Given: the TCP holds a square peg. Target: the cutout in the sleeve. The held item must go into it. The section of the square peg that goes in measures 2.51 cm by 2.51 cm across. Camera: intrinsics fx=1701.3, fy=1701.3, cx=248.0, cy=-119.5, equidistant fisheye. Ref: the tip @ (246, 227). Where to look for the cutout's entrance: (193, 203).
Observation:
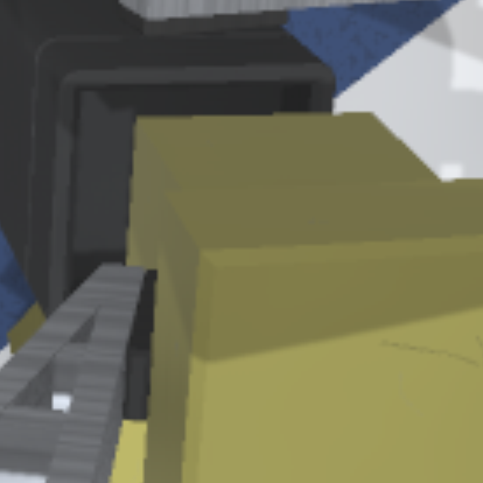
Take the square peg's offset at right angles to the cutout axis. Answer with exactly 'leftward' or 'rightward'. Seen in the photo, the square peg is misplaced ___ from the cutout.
rightward
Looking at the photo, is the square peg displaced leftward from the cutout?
No
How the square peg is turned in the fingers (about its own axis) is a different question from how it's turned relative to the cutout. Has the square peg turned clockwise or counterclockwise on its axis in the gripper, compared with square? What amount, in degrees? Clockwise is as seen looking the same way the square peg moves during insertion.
0°
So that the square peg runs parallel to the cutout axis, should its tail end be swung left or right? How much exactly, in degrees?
3° right
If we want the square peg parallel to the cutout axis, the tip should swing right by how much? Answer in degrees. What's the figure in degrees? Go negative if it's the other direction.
-3
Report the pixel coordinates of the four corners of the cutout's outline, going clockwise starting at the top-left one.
(83, 94), (315, 87), (293, 301), (71, 317)
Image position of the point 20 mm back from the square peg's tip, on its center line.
(306, 313)
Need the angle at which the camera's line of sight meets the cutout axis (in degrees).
29
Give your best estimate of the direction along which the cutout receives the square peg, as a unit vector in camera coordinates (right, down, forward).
[-0.33, -0.22, 0.92]
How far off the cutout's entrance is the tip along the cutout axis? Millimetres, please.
6.7 mm
